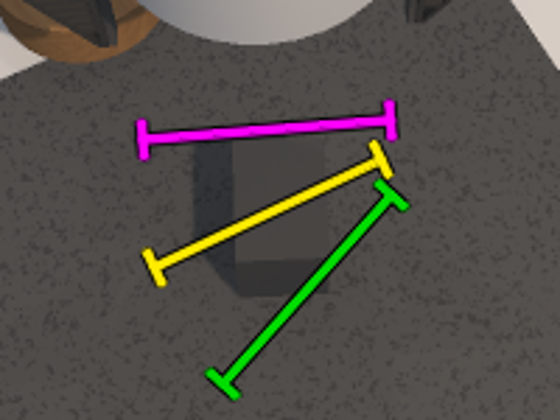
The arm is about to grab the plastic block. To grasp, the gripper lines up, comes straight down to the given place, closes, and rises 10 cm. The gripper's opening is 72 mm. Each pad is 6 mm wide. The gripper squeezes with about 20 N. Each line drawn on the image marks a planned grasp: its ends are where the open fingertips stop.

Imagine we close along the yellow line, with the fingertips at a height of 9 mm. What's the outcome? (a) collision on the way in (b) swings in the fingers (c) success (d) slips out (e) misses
c
